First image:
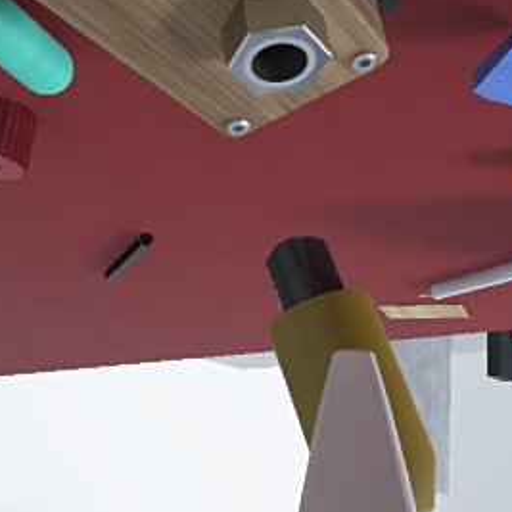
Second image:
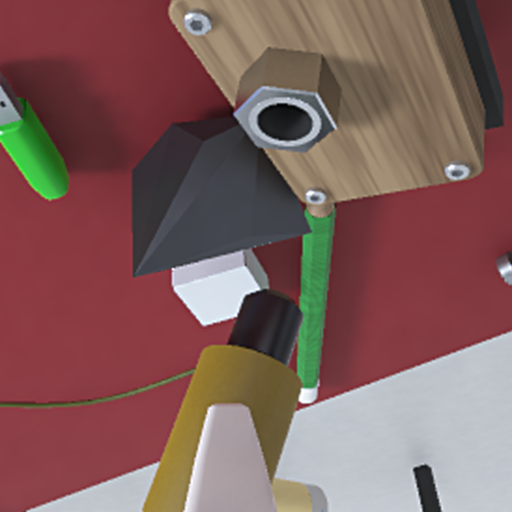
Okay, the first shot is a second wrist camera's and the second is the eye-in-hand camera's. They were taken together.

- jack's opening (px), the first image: [279, 63]
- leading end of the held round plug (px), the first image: [293, 247]
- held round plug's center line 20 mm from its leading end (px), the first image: [332, 348]
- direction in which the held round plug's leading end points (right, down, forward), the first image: [-0.33, -0.85, 0.42]
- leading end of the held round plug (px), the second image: [275, 300]
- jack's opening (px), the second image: [284, 122]
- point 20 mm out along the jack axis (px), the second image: [272, 205]
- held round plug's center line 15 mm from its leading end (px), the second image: [249, 375]
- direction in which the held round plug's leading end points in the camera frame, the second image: [0.34, -0.86, 0.38]
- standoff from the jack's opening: 40.4 mm
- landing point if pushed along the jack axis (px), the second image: [301, 122]
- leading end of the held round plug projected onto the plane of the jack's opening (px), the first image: [263, 67]
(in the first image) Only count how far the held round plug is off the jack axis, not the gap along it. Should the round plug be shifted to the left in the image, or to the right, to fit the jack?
It should be shifted to the right.
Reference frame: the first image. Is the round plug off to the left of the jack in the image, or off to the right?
It's off to the left.
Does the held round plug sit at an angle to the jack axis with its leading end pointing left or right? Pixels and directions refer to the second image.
right
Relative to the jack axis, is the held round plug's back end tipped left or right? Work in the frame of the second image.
left
